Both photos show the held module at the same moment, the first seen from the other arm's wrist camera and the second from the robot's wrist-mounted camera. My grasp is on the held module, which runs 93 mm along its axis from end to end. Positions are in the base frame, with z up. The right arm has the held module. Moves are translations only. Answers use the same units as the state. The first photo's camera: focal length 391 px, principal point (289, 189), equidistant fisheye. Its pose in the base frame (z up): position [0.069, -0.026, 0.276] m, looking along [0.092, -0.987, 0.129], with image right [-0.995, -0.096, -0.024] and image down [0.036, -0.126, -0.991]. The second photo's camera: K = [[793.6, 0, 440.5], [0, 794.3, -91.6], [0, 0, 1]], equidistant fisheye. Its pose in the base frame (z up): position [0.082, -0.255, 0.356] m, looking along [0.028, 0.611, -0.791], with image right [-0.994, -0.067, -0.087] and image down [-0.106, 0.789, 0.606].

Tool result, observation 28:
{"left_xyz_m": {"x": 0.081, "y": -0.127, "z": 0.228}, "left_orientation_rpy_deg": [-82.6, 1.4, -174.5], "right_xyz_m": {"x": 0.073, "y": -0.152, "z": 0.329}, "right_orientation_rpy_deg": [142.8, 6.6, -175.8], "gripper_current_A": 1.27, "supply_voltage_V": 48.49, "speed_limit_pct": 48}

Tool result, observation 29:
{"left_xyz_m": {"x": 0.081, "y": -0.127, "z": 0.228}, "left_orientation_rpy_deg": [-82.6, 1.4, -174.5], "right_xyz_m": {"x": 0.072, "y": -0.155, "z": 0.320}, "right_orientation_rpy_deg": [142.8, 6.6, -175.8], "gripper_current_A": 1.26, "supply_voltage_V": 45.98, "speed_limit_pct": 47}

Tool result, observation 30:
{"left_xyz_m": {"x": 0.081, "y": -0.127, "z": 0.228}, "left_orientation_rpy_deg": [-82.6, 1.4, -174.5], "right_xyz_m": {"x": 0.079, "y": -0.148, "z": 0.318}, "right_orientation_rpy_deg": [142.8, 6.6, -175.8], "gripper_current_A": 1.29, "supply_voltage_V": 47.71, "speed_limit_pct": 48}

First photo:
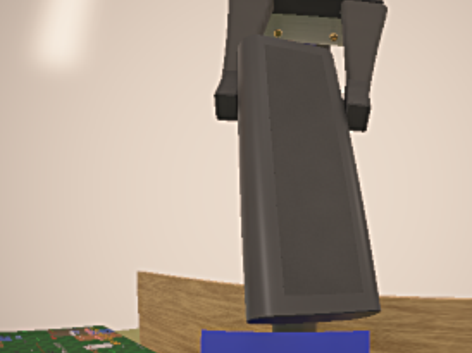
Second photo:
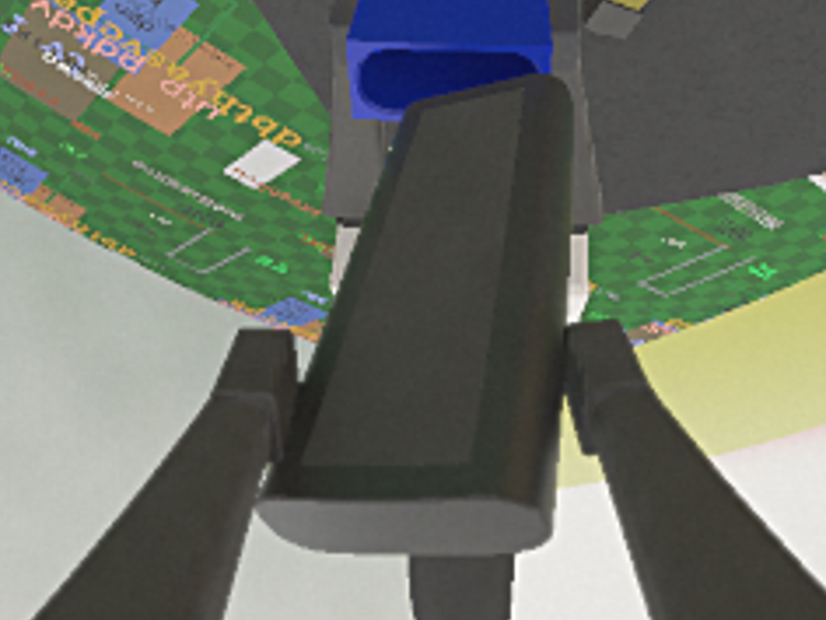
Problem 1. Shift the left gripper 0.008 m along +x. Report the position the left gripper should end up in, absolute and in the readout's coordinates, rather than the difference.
{"x": 0.089, "y": -0.127, "z": 0.228}
